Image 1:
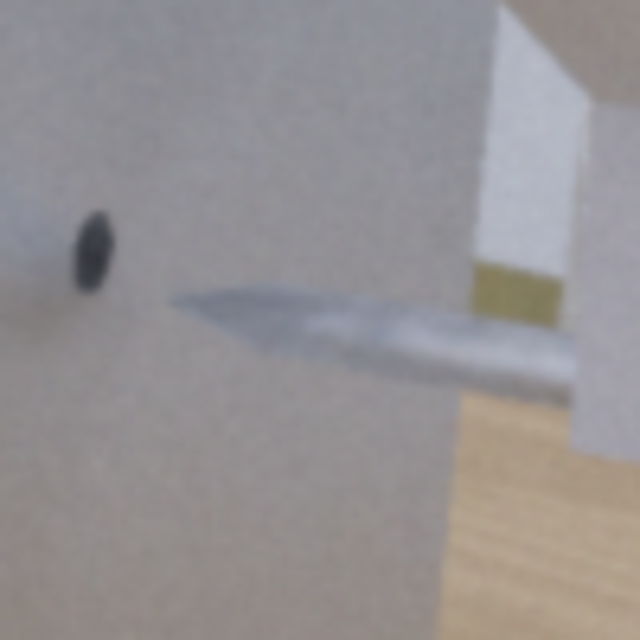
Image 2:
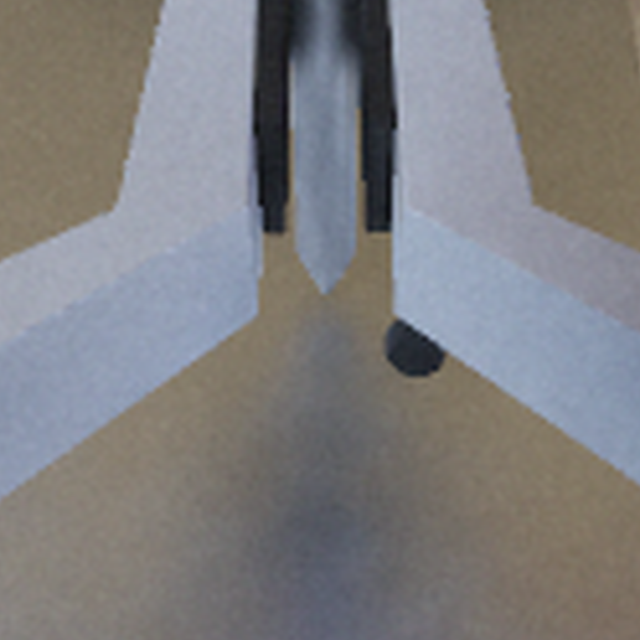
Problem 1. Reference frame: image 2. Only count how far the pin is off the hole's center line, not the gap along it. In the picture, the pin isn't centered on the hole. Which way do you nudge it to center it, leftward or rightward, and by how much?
Rightward, 8.4 mm
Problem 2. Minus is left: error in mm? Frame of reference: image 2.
-8.4 mm
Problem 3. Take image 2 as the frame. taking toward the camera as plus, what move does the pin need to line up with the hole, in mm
+3.7 mm
